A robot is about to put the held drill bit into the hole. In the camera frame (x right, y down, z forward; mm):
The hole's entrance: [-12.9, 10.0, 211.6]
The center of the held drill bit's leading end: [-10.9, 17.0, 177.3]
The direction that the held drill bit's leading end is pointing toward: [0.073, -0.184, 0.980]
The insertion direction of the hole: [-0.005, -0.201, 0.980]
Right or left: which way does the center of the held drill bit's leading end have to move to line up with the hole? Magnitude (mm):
Left, 1.8 mm
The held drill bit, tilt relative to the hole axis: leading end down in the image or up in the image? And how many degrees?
Down, 1°
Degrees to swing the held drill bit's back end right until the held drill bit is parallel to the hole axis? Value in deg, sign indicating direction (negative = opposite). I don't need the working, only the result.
+4
